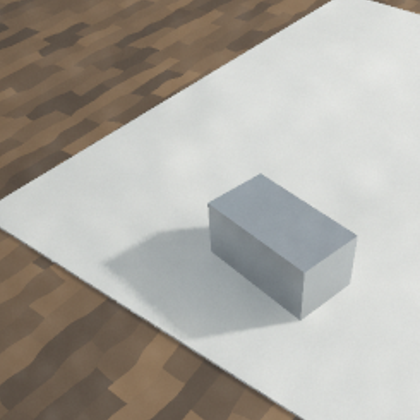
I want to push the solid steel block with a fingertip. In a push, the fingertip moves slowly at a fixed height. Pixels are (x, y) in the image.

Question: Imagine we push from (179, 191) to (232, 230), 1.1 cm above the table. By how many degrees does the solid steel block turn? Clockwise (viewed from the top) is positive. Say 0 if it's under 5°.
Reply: -10
